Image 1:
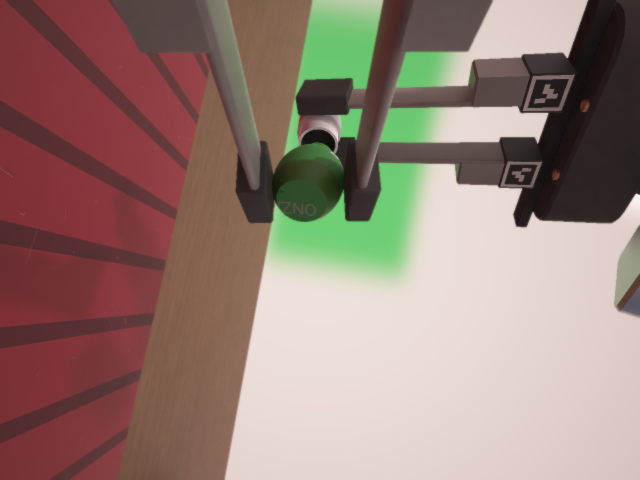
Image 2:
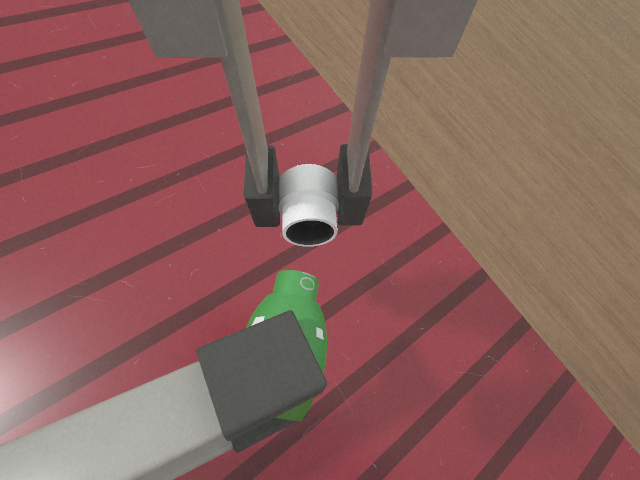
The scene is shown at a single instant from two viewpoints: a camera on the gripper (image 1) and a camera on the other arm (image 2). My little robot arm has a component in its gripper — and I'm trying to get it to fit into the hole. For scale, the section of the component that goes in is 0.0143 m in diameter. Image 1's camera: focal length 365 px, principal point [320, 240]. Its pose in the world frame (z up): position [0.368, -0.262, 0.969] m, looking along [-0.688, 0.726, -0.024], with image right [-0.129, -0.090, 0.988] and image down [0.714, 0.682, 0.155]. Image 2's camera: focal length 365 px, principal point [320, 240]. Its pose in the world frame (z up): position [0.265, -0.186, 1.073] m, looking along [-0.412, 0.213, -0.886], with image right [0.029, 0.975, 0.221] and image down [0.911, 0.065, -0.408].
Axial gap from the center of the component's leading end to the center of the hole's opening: 17.8 mm
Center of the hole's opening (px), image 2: [310, 233]
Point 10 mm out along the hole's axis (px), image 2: [311, 258]
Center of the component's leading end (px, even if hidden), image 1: [318, 157]
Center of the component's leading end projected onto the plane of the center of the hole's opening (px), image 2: [297, 232]
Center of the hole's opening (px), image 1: [318, 145]

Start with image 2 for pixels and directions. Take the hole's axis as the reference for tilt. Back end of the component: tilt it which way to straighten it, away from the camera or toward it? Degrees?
Toward the camera, 4.8°
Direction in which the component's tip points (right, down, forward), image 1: [0.14, -0.57, 0.81]
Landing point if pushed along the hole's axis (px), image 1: [319, 136]

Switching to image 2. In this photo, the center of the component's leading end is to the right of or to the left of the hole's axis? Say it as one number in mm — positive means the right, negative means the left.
-4.6

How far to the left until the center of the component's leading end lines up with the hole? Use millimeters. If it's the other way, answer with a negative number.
-4.6
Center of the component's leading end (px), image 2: [298, 277]
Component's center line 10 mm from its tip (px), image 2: [292, 306]

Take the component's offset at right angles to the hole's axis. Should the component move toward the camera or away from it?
away

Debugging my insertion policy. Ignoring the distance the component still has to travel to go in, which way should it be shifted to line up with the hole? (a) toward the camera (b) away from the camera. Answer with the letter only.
b
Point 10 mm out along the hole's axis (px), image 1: [317, 156]
